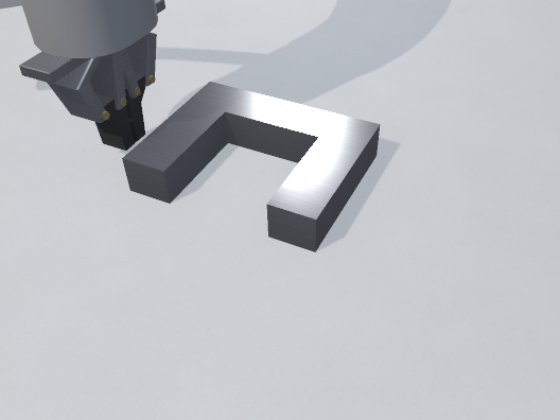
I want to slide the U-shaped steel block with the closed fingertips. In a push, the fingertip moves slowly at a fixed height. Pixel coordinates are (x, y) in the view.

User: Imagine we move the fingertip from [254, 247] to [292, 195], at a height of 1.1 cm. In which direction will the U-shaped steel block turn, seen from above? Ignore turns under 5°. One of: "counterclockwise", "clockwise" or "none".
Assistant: counterclockwise
